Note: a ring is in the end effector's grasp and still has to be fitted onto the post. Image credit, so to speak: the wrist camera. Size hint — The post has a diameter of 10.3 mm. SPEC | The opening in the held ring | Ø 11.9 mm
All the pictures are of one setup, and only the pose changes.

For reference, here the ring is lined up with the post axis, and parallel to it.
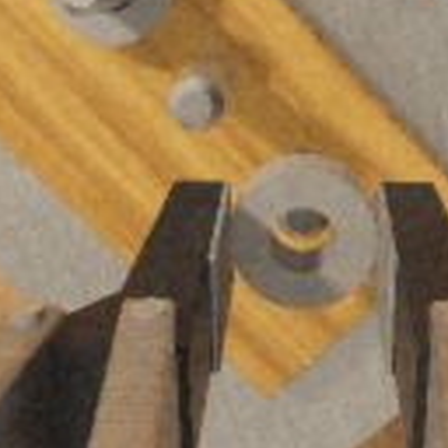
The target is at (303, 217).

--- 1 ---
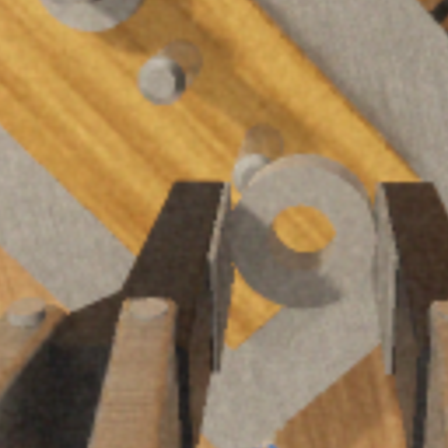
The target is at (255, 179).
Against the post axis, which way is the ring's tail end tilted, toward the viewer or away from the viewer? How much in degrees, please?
Toward, 3°

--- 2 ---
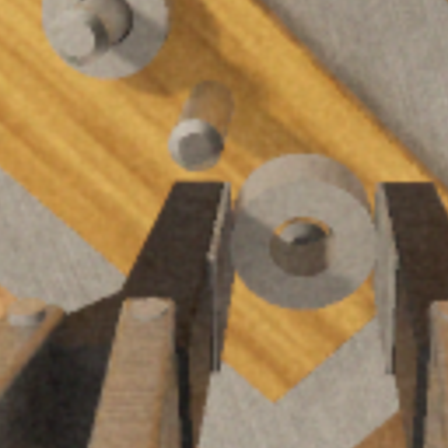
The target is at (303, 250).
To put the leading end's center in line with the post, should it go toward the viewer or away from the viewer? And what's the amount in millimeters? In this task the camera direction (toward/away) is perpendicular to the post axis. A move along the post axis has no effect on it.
Away, 9 mm
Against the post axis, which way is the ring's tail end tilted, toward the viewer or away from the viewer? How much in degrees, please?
Away, 5°

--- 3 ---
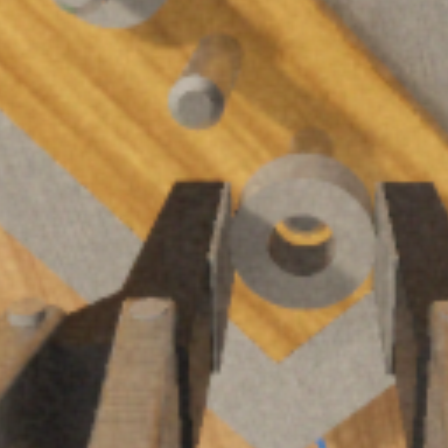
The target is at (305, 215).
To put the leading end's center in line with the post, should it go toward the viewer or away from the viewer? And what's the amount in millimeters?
0 mm
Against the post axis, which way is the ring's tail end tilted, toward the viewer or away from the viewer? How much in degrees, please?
0°

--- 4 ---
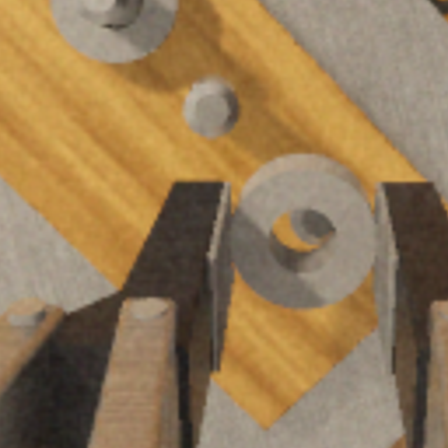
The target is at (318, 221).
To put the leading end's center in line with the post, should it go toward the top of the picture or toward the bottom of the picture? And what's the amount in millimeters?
Down, 1 mm
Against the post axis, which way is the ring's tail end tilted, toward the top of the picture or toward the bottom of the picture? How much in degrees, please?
Down, 6°

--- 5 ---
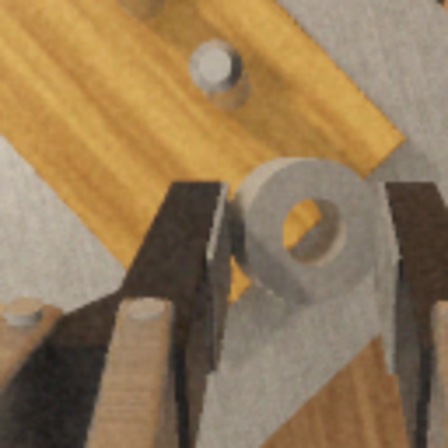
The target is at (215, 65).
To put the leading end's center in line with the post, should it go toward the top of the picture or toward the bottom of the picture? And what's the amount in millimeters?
Up, 30 mm
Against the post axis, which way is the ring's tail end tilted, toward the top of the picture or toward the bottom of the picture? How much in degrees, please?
Down, 4°

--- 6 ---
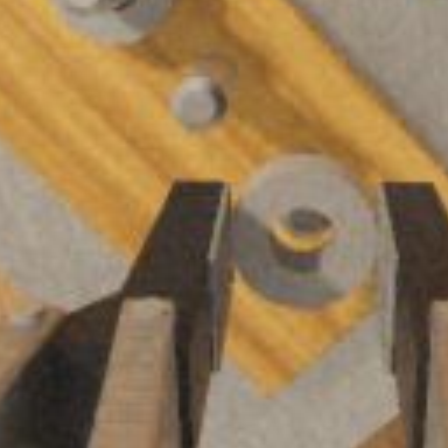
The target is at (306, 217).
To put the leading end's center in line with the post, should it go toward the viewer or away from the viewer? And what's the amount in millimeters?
0 mm
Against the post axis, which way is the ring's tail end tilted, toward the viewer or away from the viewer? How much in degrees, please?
0°

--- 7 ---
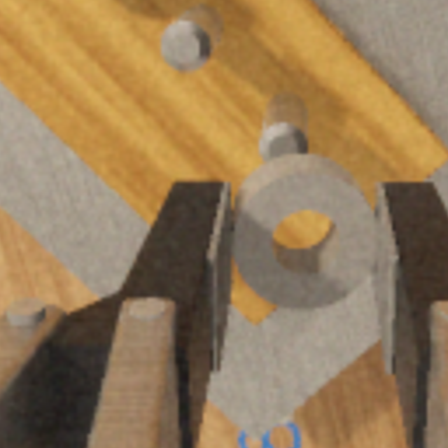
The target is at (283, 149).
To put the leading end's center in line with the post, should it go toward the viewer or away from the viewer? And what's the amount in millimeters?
Toward, 7 mm
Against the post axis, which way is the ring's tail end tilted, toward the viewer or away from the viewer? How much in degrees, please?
Away, 1°
